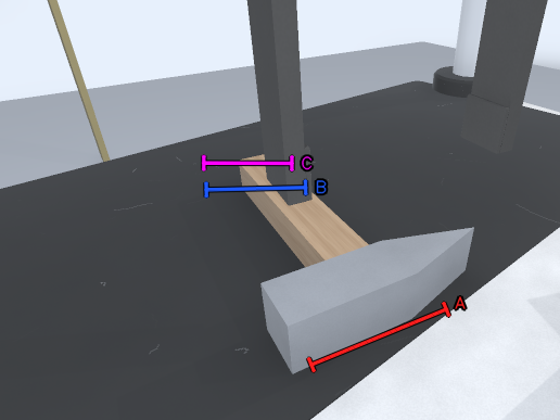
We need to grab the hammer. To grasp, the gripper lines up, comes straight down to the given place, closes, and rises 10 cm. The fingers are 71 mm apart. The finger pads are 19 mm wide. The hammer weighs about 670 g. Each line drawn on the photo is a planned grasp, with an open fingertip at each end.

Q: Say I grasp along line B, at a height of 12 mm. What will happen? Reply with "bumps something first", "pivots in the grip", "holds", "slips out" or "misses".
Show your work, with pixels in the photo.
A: Open fingertips: (206, 189) and (305, 187)
Way in: clear.
The fingers overlap it by 11 mm from their tips.
Width at the pads: 41 mm
Once gripped, the pads press on it about 25° from head-on.
Weight: about 670 g
Center of mass: (357, 283), 121 mm horizontally from the middle of where it's gripped
That's more twist than the pads can resist.
Answer: pivots in the grip
